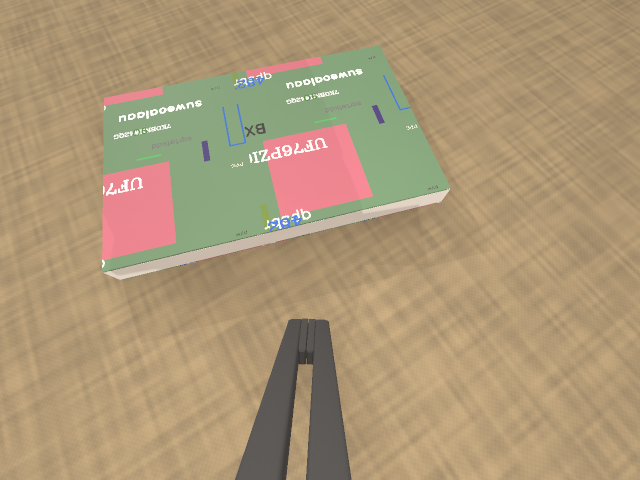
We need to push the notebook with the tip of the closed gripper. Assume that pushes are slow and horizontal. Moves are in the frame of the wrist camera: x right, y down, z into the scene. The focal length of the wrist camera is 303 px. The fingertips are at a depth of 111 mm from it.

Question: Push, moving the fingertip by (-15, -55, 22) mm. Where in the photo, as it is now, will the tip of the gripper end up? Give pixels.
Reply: (276, 186)

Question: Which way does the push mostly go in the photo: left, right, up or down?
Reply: up

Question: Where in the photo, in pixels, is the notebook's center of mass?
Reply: (266, 148)

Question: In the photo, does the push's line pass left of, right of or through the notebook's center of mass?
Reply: Through it

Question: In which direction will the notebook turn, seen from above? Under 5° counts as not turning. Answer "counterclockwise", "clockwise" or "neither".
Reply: neither

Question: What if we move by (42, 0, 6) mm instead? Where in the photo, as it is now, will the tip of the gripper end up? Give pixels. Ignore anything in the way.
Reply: (418, 320)
